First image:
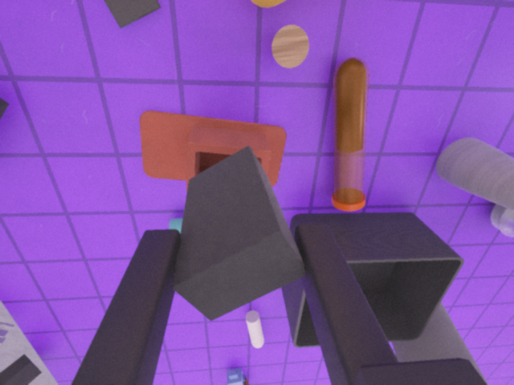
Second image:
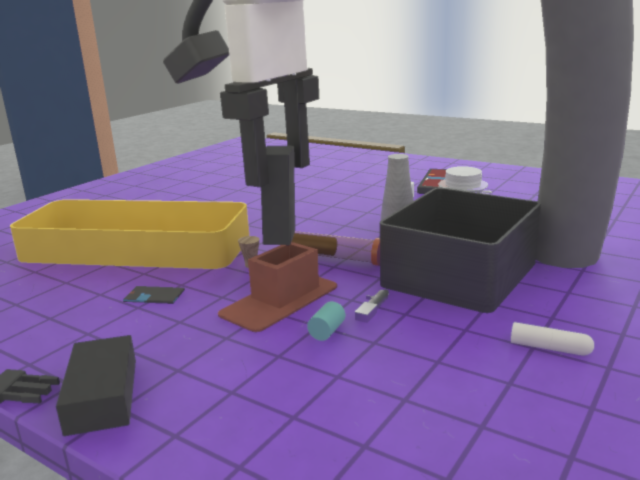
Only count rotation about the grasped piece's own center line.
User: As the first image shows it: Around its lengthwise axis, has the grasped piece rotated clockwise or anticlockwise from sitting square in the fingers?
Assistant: Anticlockwise
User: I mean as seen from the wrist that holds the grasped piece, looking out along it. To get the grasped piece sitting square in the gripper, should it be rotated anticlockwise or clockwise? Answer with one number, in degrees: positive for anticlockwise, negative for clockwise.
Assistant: -29
